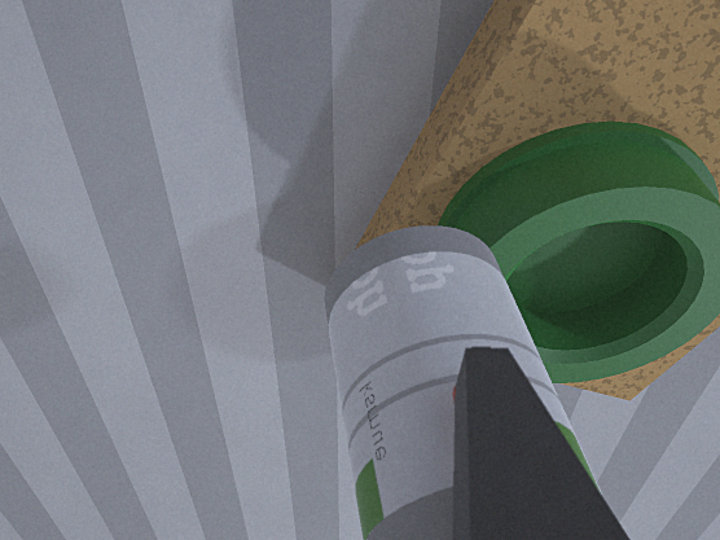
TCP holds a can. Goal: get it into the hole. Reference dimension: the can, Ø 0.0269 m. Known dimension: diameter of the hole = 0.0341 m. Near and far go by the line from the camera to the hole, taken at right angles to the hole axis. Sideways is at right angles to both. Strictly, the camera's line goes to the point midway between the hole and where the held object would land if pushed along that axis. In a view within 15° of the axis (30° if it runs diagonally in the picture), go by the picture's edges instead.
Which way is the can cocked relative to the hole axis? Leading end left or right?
left
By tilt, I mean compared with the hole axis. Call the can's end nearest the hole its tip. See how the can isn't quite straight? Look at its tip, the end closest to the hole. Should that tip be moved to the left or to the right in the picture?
Right
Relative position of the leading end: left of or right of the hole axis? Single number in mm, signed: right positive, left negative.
-27.9
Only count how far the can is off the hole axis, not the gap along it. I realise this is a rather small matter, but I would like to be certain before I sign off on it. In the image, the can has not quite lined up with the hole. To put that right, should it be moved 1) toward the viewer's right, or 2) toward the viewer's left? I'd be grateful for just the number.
1
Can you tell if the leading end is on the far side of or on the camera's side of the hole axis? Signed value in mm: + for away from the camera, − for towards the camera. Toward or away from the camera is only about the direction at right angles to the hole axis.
-31.0
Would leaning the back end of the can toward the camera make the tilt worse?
No
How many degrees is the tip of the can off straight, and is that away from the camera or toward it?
4°, toward the camera
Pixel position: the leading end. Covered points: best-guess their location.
[408, 282]
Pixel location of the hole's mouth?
[594, 299]
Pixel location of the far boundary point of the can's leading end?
[428, 322]
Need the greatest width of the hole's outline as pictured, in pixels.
196 px
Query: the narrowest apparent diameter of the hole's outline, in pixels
117 px
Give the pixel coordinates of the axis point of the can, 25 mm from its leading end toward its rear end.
[449, 421]
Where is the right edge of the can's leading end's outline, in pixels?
[478, 255]
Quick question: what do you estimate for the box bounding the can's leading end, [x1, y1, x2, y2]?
[335, 227, 480, 329]
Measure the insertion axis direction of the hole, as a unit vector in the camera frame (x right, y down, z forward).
[-0.01, -0.68, 0.73]
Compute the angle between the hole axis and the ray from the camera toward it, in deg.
51°
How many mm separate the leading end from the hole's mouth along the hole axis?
11.9 mm
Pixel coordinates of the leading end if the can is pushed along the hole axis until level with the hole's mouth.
[399, 233]
